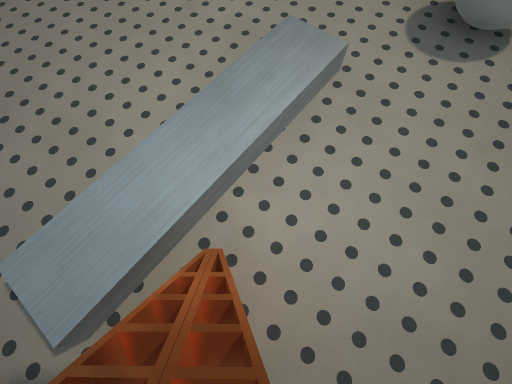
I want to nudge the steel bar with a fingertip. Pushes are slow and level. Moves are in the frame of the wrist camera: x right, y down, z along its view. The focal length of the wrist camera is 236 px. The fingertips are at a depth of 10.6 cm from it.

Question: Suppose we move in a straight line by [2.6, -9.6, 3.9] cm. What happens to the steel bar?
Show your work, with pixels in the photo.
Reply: The push goes from [214, 260] to [267, 86].
In the photo, it goes mostly up.
The center of mass is at [208, 144].
The push's line passes right of the center of mass.
Pushing up, right of the center of mass, turns it counterclockwise.
Answer: It slides, and turns counterclockwise by about 15° (seen from above).

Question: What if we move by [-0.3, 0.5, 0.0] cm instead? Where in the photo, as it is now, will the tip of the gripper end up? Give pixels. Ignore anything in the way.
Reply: [209, 271]

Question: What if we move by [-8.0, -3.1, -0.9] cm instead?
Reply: [16, 191]

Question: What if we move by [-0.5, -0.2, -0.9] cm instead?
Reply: [199, 263]
